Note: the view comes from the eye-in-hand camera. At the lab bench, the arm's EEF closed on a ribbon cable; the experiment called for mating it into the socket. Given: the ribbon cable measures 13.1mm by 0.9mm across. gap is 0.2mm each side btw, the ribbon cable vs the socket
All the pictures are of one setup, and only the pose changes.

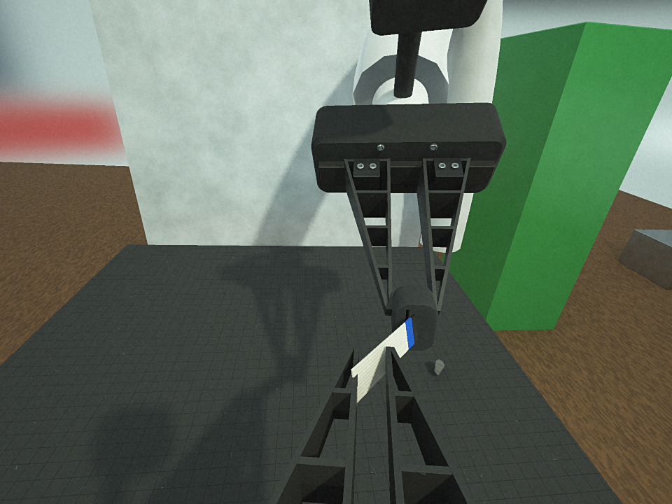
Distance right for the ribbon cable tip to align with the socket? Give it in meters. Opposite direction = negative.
-0.004
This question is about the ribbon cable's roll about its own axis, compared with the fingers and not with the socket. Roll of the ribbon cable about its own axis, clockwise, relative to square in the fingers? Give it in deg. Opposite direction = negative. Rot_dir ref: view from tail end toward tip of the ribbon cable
-10
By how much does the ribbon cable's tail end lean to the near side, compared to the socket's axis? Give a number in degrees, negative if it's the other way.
17

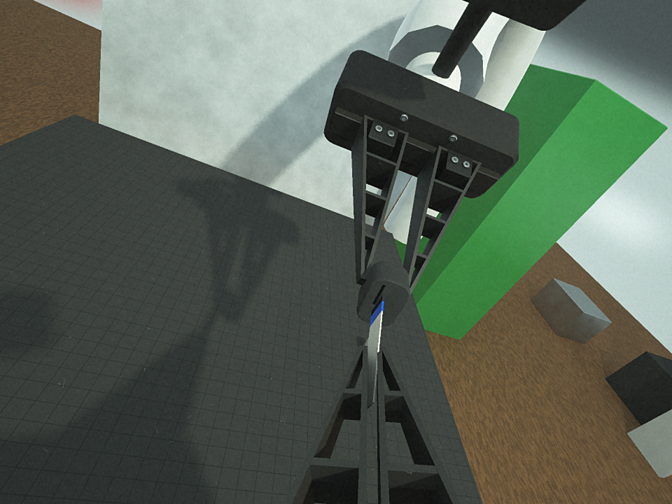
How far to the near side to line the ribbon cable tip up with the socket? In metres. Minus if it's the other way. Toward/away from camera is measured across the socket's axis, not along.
0.000
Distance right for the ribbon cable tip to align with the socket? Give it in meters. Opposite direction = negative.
0.000
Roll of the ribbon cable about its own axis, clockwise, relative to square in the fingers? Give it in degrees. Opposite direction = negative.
22
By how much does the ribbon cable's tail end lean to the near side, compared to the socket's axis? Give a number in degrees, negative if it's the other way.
-7

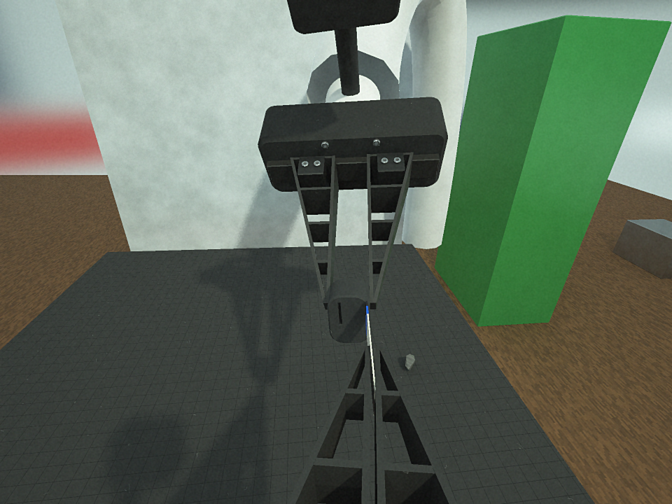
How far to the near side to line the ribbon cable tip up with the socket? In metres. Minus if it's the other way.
-0.003
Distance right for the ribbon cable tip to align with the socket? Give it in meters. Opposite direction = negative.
-0.013
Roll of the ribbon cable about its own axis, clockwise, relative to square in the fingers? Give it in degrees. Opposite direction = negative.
0
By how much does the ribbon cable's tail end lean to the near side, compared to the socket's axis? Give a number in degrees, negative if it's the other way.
0
